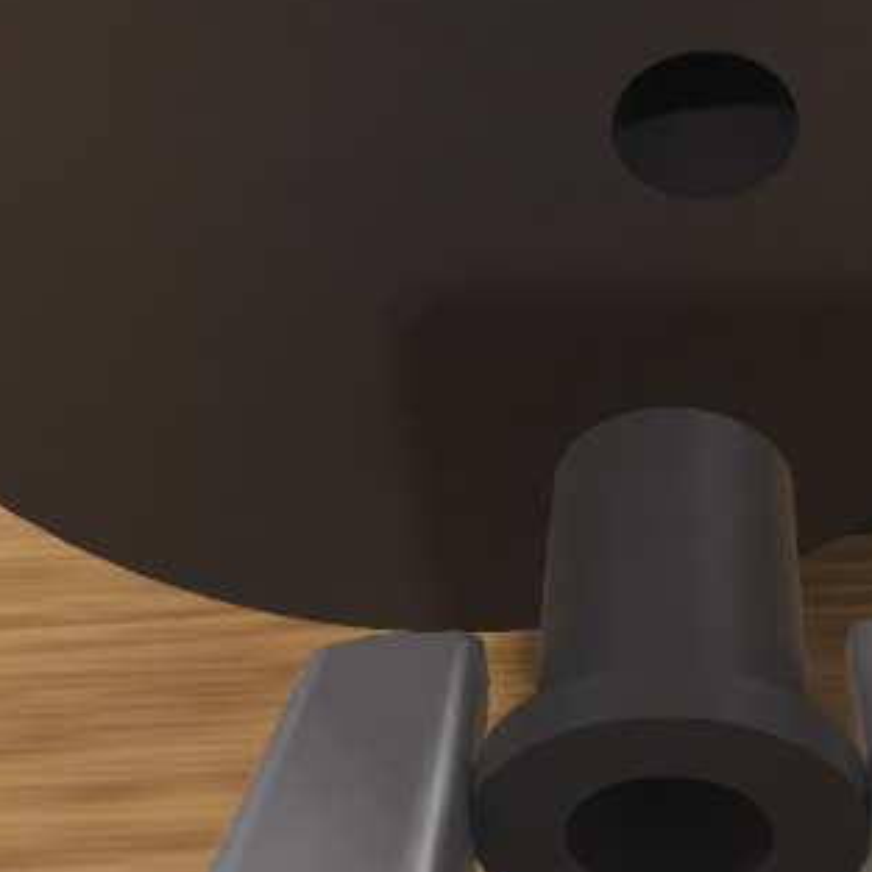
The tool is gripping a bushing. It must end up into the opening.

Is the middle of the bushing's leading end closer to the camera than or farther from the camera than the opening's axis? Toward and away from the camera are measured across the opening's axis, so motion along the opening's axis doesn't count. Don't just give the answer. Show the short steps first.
Leading end at [673, 491], opening at [705, 128]
Gap along the axis ≈ 27.9 mm
Pushed straight in, it lands at [663, 139]
Its miss has a component of 9.2 px farther from the camera
Scale that way ≈ 11.75 px/mm
Offset = 9.2 / 11.75 = 0.8 mm
Answer: Farther

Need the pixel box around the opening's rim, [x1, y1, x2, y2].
[611, 51, 798, 200]

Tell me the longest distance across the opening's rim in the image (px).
187 px

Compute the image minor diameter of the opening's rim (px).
148 px
